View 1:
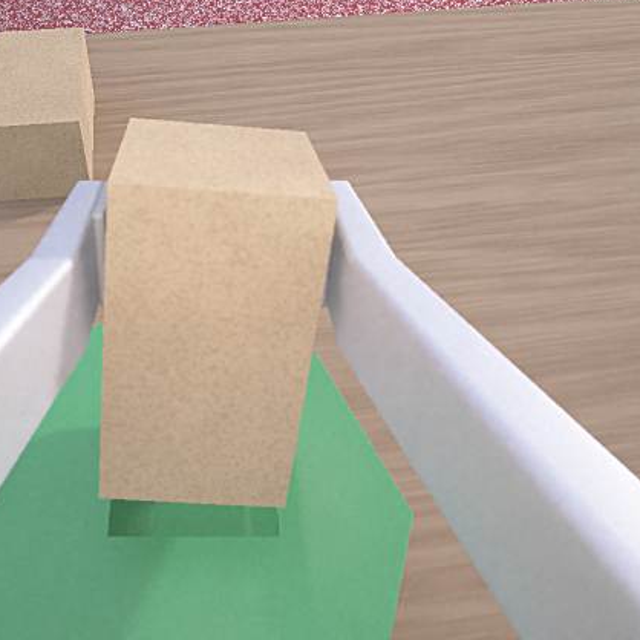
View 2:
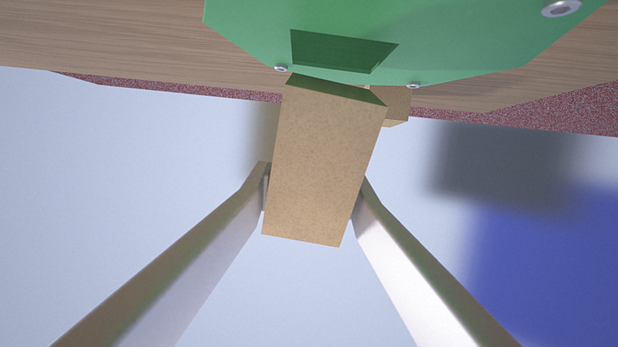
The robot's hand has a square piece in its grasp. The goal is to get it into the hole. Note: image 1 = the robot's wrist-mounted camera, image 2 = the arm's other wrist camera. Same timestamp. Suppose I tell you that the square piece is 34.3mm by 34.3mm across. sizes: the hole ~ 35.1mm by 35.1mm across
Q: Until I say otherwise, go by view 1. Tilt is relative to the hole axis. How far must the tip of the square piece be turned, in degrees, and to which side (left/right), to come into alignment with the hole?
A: 6 degrees, right
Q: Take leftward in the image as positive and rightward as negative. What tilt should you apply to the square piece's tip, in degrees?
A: -6°
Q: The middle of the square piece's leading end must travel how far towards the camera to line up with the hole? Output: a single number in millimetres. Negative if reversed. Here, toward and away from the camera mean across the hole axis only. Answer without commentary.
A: -2
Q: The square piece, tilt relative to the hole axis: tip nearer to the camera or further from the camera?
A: Nearer
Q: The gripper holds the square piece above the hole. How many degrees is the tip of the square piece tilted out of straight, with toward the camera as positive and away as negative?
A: +21°
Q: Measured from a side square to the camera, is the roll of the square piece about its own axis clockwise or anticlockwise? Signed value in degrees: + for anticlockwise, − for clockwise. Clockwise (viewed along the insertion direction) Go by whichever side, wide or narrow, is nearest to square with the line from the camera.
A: 3
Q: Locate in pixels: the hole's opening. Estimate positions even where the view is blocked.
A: [194, 452]
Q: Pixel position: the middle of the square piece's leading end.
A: [193, 435]
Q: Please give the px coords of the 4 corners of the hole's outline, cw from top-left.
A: [123, 381], [268, 381], [279, 536], [106, 536]
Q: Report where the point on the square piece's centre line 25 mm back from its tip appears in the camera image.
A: [203, 334]
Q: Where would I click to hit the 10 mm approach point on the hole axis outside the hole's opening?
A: [193, 431]
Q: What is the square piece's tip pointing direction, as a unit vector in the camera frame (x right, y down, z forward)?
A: [-0.09, 0.92, 0.39]
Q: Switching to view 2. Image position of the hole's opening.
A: [337, 55]
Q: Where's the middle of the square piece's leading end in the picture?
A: [333, 87]
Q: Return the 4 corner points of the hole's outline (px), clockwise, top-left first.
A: [289, 28], [400, 43], [369, 74], [292, 64]
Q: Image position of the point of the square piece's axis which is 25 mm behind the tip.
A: [319, 147]
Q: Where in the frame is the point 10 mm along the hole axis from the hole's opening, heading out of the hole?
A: [334, 82]
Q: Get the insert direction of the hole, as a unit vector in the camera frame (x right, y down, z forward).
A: [0.11, -0.99, -0.10]
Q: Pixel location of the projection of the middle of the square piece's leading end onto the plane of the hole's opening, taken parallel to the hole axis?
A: [337, 53]
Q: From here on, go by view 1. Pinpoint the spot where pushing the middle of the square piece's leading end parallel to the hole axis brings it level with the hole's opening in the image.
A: [194, 461]
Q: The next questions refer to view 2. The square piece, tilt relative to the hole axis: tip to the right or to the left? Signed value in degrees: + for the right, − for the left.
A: 7
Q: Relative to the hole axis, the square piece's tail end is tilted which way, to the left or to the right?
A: Left
